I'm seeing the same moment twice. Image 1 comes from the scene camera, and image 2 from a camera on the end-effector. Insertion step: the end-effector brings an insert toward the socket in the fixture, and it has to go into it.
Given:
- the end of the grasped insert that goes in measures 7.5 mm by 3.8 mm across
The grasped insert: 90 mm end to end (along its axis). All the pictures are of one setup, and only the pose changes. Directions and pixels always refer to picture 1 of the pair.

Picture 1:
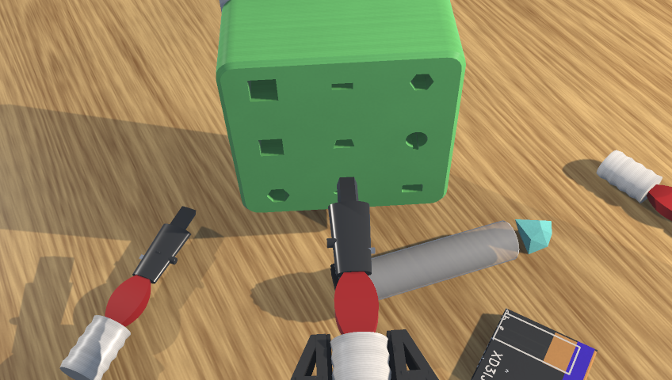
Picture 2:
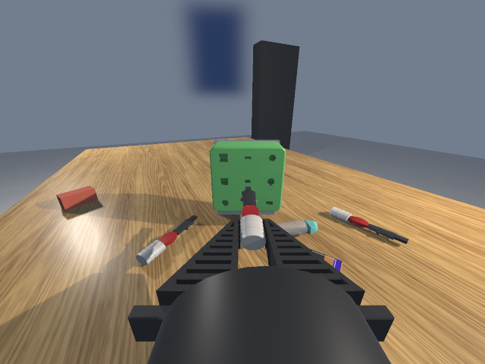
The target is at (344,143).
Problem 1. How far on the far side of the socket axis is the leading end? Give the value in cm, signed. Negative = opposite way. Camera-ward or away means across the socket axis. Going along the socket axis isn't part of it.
0.00

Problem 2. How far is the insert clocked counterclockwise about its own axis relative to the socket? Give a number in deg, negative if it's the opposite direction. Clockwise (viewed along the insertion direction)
0

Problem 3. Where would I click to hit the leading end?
(346,180)

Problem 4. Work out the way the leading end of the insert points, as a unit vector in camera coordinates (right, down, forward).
[-0.05, -0.77, 0.64]

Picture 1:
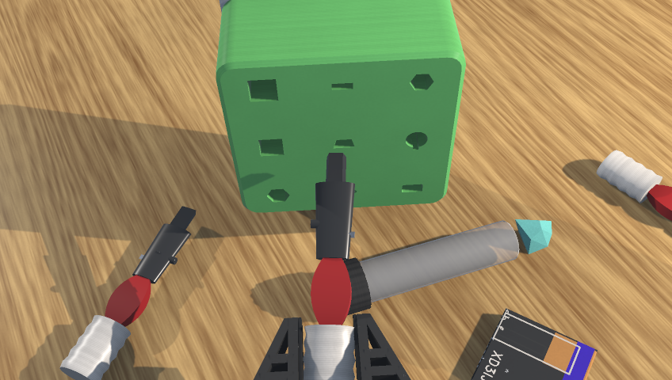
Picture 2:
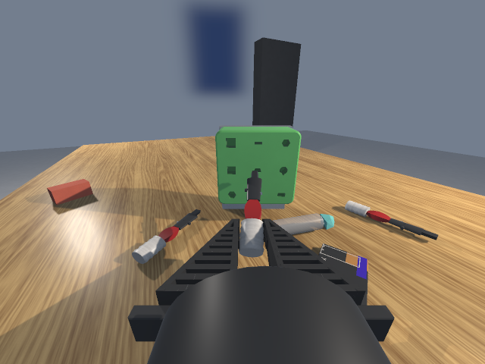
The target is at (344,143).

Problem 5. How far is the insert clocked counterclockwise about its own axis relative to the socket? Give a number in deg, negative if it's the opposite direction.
3

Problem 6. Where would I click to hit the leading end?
(336,154)

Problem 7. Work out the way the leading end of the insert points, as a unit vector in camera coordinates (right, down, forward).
[0.03, -0.94, 0.35]

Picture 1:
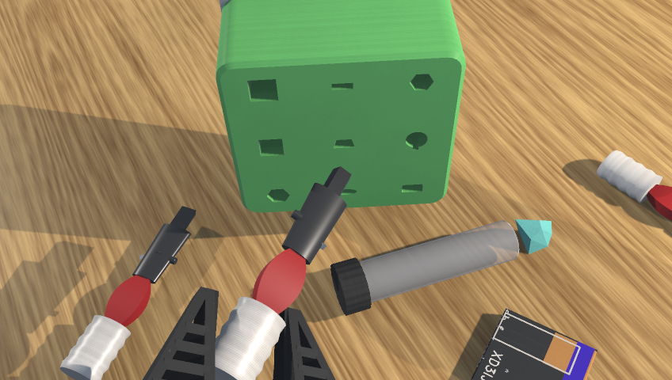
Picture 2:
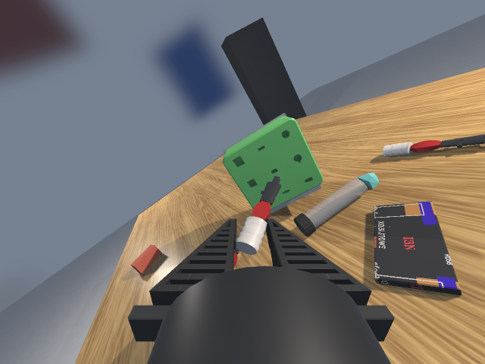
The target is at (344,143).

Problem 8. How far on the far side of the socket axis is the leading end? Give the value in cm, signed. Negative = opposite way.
0.34

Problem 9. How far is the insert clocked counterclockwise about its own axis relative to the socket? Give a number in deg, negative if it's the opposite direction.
-31

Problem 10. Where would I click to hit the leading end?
(343,172)

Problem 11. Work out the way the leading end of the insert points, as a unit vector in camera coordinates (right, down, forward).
[0.41, -0.71, 0.57]

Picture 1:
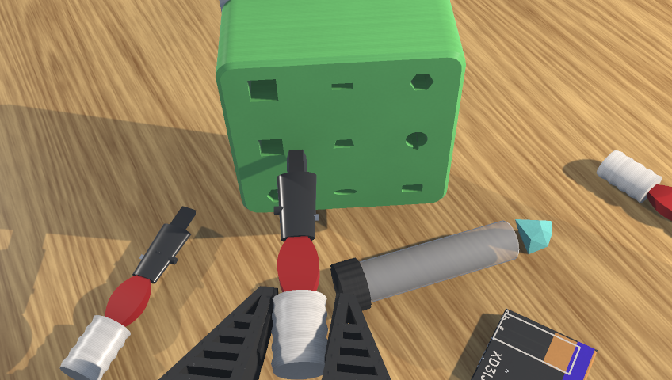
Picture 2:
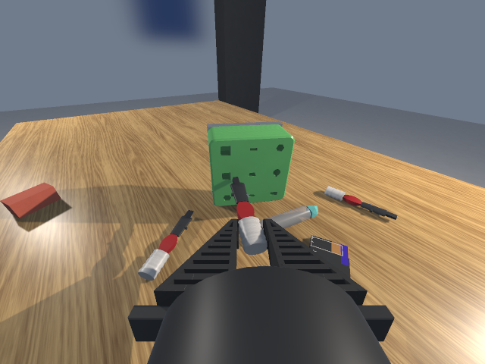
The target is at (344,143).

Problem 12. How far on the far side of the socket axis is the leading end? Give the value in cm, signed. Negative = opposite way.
0.26

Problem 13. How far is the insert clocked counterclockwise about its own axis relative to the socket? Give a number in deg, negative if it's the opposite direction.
0

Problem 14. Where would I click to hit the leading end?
(296,153)

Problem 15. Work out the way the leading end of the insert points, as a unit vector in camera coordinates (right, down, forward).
[-0.05, -0.77, 0.64]

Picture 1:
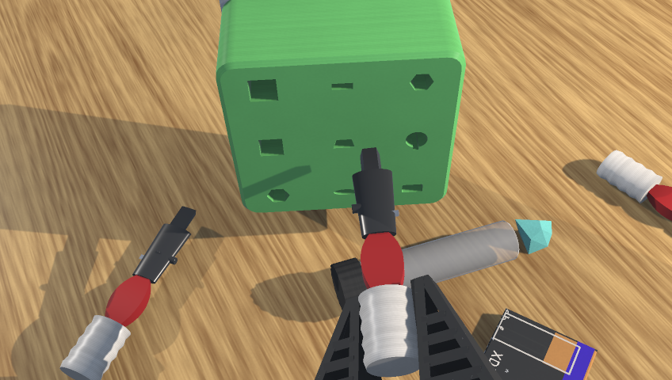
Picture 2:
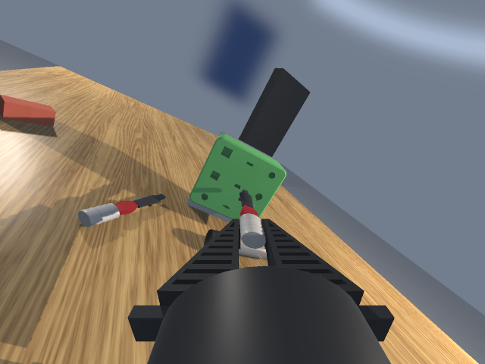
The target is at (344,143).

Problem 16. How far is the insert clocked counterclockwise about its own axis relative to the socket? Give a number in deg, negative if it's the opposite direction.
4

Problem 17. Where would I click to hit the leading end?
(369,151)

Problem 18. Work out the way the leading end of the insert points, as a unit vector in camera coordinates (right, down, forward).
[-0.05, -0.74, 0.67]
